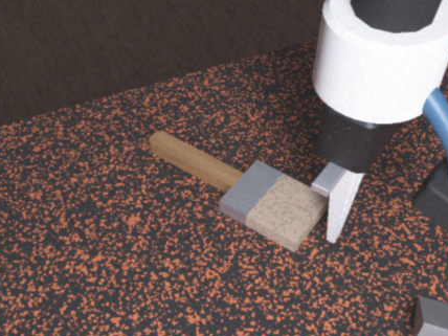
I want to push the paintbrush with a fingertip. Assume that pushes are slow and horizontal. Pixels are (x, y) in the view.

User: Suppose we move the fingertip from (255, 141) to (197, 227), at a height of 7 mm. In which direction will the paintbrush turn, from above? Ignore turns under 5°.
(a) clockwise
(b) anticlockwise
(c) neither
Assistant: b
